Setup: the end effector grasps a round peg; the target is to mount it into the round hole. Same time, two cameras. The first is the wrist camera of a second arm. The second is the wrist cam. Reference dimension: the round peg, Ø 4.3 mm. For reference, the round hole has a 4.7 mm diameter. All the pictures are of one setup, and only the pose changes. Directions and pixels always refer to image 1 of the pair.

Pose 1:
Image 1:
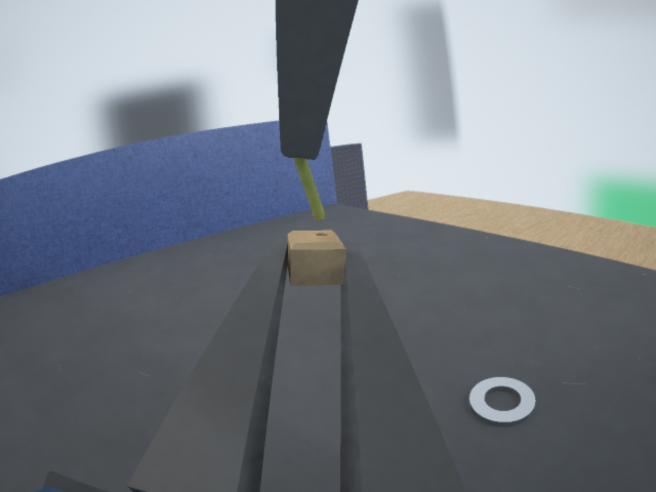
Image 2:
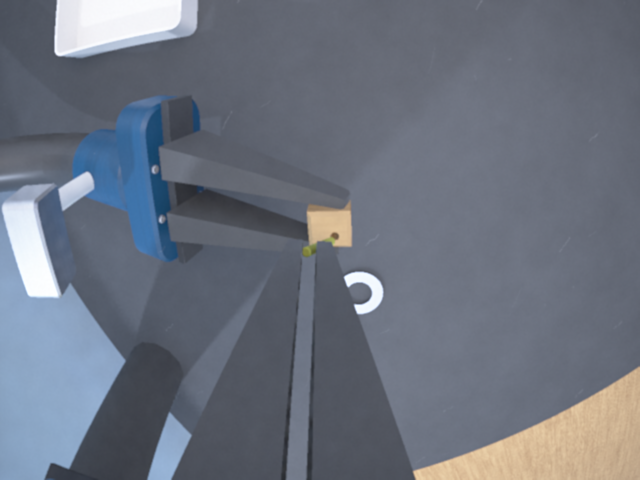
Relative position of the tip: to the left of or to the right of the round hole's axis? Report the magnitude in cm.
left, 0.1 cm

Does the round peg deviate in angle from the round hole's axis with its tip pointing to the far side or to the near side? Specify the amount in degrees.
far side, 19.3 degrees

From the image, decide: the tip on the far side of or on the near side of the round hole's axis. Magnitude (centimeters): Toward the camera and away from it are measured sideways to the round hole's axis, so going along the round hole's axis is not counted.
near side, 0.1 cm

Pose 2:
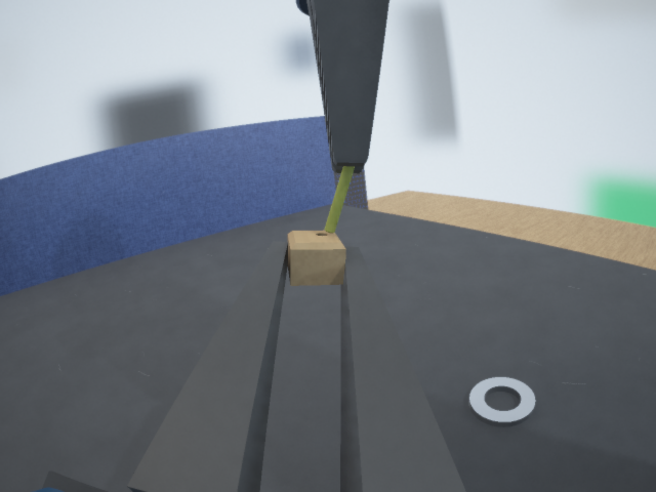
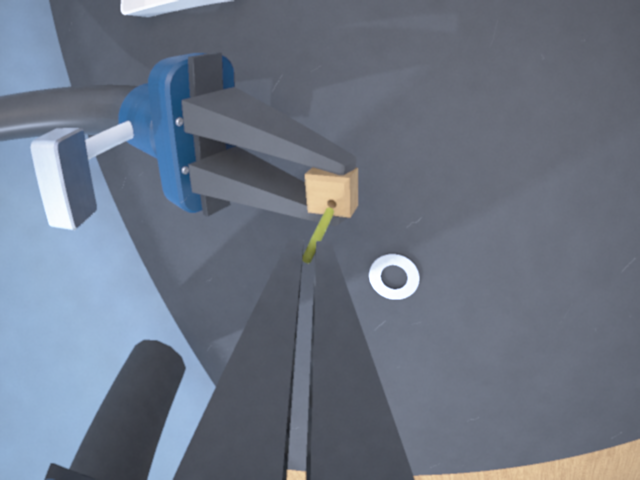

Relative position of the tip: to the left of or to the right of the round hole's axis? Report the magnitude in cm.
right, 0.3 cm

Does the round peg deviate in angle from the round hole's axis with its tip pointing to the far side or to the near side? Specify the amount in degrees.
near side, 2.3 degrees

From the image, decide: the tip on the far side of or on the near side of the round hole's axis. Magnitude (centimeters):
0.0 cm

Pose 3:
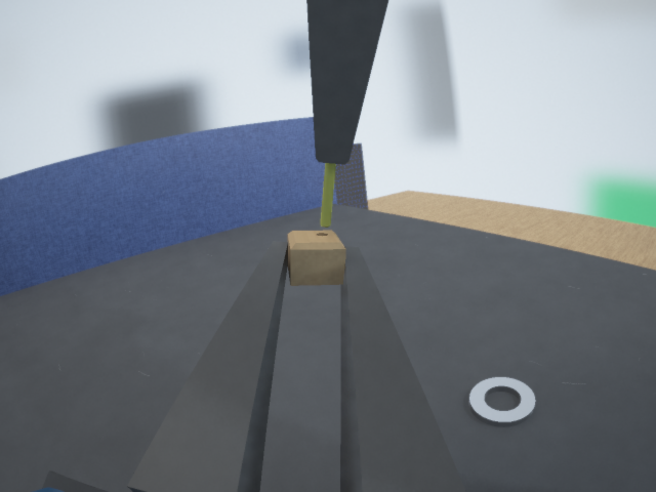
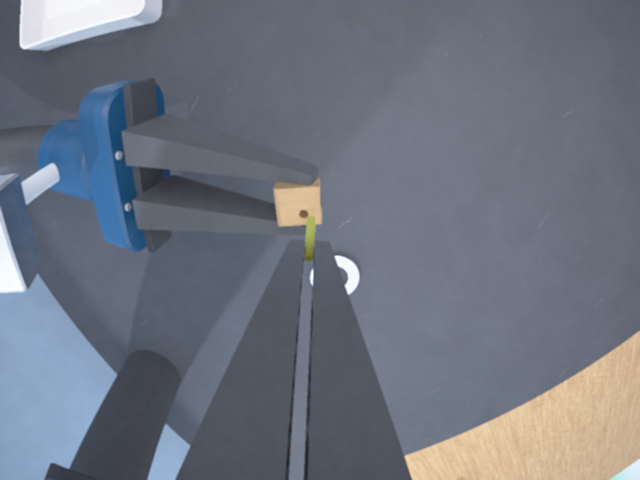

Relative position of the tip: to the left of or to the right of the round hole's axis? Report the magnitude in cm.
right, 0.1 cm

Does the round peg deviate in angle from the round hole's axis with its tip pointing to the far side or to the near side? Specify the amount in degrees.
far side, 0.4 degrees

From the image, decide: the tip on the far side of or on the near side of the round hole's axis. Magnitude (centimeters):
far side, 0.4 cm

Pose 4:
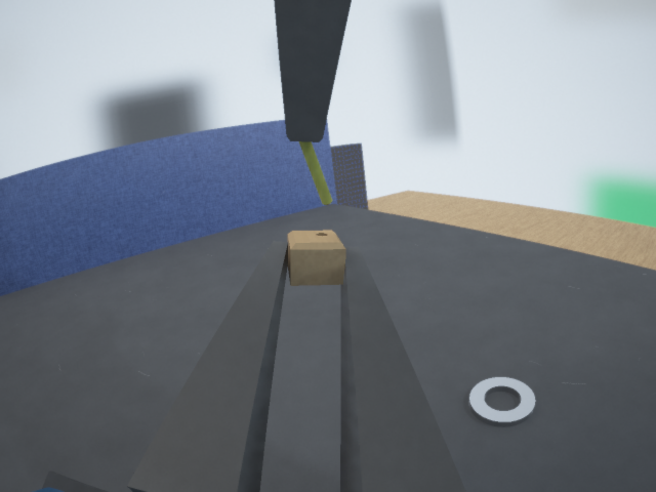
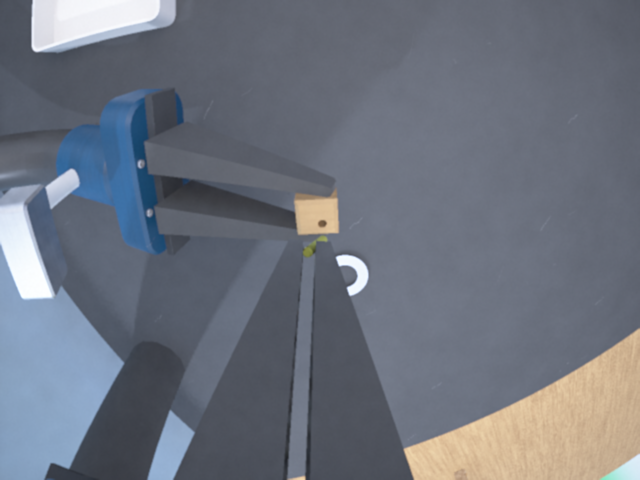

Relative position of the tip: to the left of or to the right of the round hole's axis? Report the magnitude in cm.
right, 0.2 cm

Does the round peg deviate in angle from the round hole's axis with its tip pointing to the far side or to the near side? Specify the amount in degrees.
far side, 14.6 degrees

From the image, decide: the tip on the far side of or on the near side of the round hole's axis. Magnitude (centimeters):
far side, 0.1 cm

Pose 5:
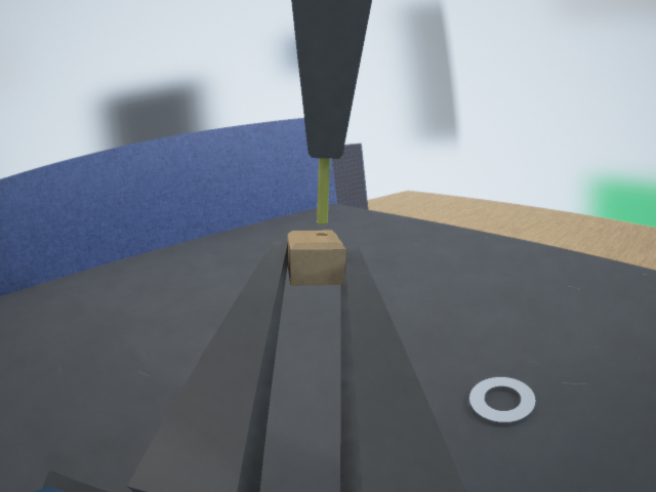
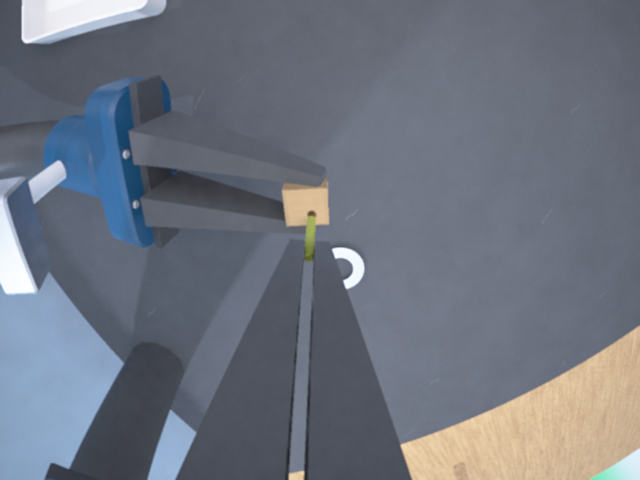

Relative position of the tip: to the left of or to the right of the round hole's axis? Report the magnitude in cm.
0.0 cm

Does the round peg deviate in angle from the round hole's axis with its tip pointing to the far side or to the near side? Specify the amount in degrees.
0.0 degrees

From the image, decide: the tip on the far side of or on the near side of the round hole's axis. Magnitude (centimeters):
0.0 cm

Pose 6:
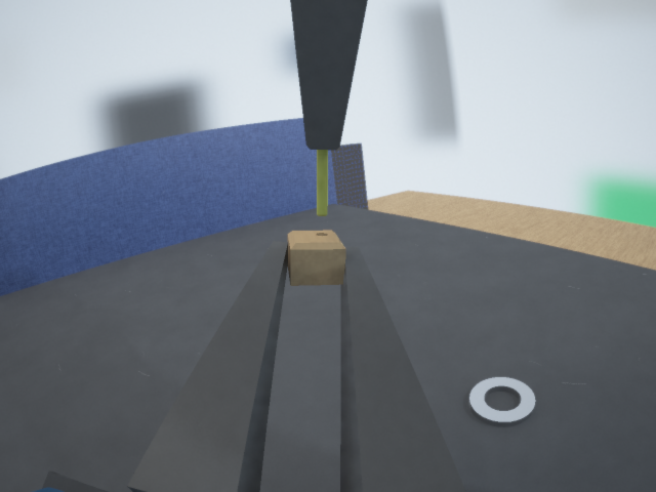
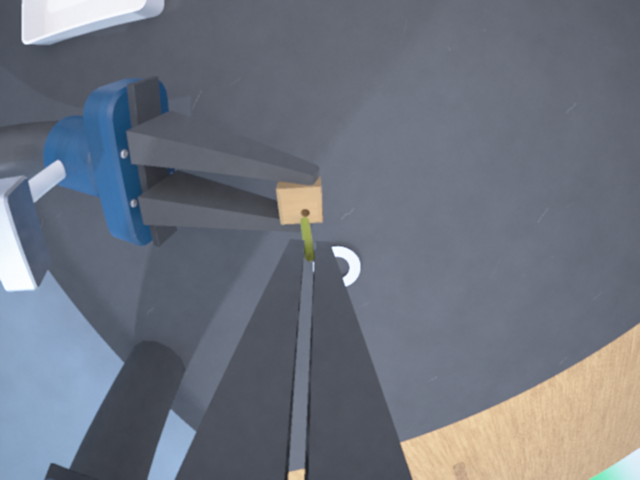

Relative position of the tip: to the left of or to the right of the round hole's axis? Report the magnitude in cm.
0.0 cm

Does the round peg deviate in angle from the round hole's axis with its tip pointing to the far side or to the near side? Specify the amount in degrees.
near side, 6.6 degrees

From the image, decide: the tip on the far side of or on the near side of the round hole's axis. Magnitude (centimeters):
0.0 cm
